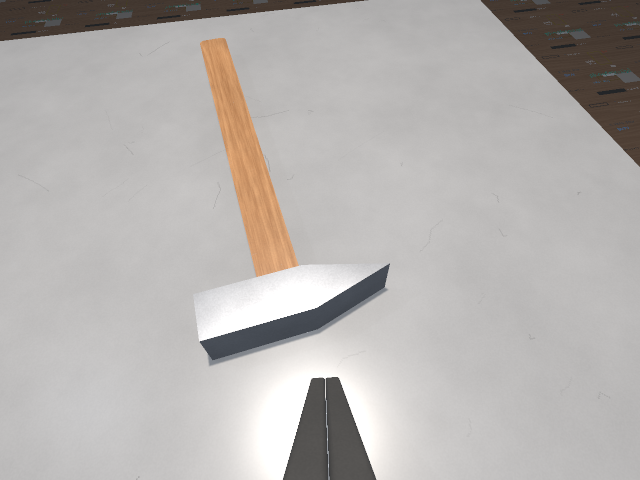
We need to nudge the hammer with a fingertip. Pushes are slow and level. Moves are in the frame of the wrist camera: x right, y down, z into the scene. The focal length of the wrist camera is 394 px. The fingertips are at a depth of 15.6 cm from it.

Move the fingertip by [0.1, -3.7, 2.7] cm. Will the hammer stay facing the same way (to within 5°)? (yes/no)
no

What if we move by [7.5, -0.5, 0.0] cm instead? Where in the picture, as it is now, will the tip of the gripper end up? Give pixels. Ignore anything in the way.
[514, 374]

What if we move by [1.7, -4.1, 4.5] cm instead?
[356, 273]

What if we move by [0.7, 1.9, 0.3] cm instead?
[343, 430]

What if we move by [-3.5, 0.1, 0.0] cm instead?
[238, 387]
